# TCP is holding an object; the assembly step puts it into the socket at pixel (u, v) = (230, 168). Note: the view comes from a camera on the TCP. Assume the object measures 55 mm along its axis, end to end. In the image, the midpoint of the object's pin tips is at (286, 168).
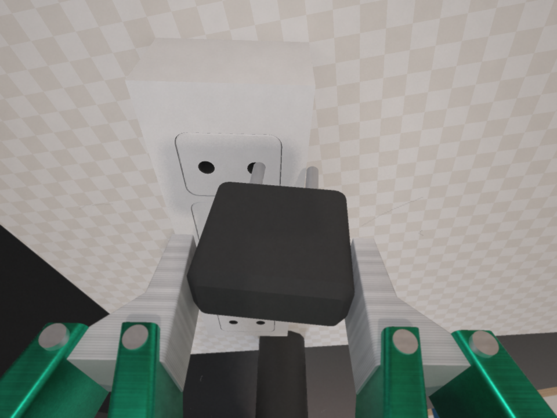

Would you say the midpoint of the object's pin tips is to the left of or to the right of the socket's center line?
Right

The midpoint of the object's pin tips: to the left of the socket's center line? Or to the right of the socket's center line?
Right

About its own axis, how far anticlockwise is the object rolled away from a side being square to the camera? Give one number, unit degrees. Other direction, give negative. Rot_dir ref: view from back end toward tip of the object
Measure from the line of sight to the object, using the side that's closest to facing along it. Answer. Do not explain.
3

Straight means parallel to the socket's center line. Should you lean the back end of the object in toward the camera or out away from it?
away

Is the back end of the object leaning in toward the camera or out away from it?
toward

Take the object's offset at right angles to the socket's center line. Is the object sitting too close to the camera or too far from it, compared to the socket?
Too close

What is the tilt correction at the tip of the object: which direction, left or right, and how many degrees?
Left, 5°

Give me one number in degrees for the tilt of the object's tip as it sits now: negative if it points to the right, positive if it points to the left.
-5°
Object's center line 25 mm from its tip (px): (279, 217)
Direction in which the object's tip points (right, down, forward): [0.09, -0.68, 0.72]
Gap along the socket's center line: 0.0073 m
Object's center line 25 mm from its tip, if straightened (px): (286, 220)
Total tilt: 6 degrees
